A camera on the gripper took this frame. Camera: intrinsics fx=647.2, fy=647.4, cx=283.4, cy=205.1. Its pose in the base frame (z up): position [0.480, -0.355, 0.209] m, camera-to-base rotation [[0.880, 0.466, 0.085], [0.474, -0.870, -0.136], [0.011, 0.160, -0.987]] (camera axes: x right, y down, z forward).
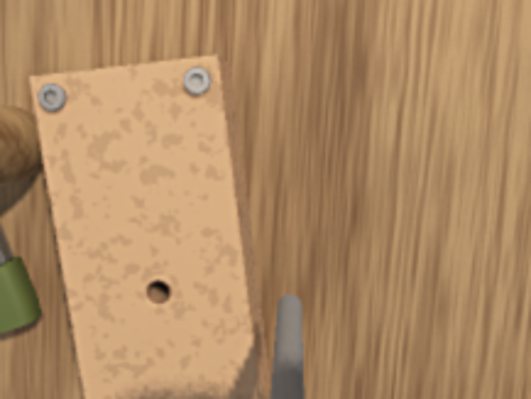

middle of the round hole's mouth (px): (158, 293)
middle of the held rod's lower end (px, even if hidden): (289, 305)
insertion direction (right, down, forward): [-0.01, -0.16, 0.99]
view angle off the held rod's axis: 20°
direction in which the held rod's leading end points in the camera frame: [0.02, -0.20, 0.98]
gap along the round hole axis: 9.1 mm
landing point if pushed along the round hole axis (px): (288, 294)
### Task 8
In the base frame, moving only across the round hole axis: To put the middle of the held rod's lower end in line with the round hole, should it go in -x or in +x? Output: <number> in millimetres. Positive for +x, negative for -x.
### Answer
-29.6
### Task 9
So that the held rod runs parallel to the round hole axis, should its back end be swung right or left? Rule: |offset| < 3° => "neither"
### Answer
neither
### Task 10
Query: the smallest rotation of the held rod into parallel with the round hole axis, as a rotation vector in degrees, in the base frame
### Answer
[-3, 0, 0]
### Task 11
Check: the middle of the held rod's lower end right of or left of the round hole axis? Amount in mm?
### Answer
right, 32.3 mm
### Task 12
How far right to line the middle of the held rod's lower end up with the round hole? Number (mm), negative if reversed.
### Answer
-32.3
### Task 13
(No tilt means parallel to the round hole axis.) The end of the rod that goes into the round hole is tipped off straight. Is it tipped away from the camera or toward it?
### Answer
toward
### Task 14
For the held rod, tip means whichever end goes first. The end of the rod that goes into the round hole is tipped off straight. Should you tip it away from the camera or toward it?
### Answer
away
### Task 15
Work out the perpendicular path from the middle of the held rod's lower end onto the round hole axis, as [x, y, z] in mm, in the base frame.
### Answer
[-29.6, -15.5, 0.0]
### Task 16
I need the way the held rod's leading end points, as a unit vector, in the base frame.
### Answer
[0.01, 0.05, -1.00]
